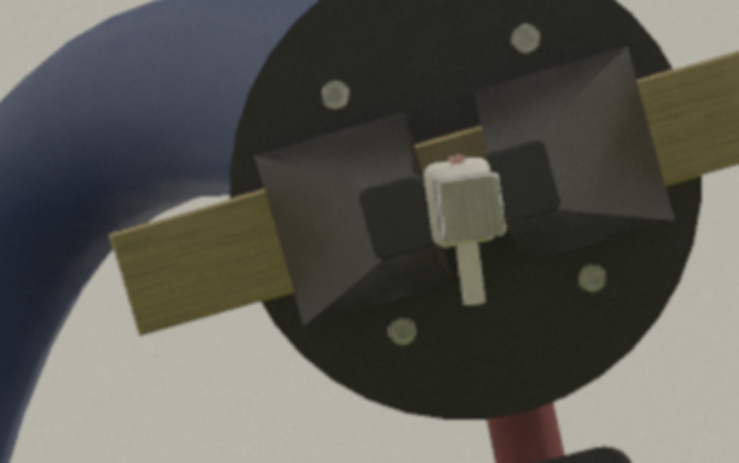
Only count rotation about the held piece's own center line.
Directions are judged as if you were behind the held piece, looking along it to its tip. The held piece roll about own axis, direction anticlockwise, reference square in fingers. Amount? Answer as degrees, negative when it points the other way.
8

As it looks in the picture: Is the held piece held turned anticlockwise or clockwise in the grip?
clockwise

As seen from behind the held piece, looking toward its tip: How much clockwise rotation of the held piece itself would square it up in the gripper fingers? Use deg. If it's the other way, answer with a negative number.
8
